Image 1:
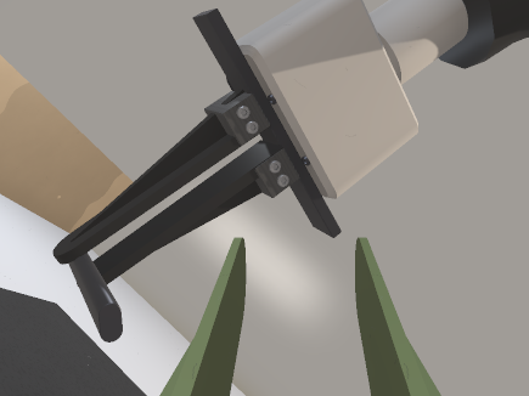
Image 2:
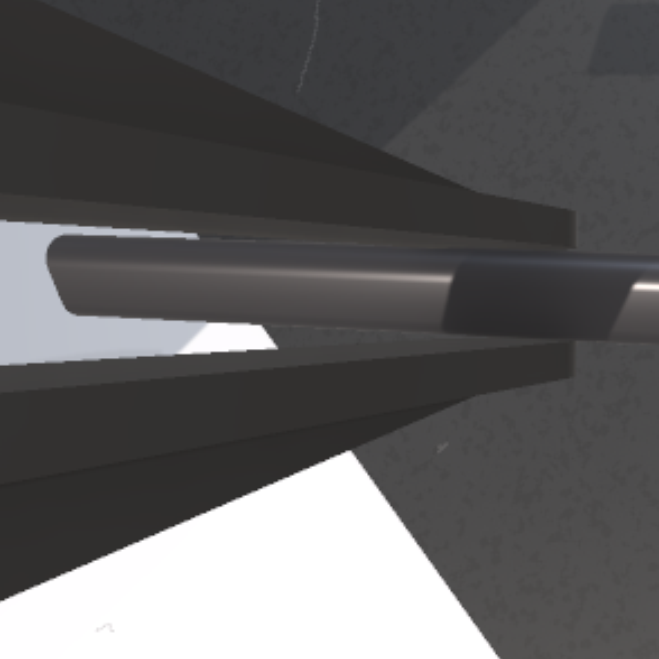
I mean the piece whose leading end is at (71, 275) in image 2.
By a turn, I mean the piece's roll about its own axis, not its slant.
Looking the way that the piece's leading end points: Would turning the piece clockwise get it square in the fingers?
Yes
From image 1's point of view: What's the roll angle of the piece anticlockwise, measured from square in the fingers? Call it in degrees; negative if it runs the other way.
-28
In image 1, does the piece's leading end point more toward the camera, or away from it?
Toward
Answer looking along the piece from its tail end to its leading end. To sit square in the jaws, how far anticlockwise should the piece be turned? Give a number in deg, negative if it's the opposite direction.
-28
